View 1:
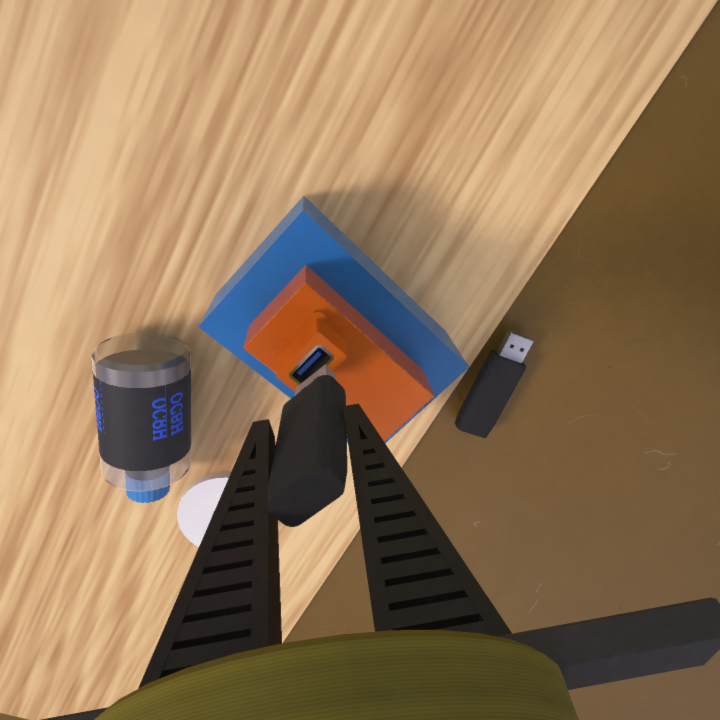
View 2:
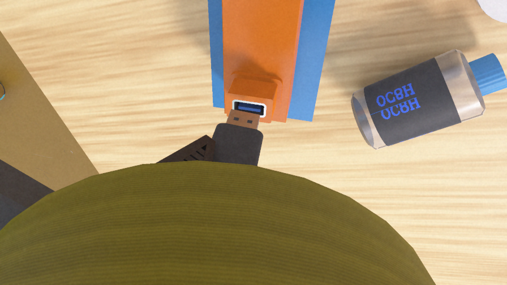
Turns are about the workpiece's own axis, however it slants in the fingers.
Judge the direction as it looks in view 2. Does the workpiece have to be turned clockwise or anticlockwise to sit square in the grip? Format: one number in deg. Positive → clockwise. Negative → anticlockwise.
32
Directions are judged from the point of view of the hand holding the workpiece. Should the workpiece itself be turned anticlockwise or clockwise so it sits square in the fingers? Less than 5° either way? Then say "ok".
Clockwise
